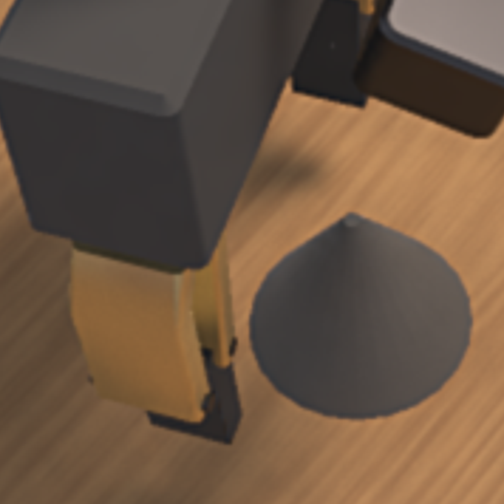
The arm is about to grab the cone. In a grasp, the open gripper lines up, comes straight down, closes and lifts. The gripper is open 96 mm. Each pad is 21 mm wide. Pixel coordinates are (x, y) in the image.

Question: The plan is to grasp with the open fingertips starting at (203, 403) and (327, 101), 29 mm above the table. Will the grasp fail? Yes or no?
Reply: Yes
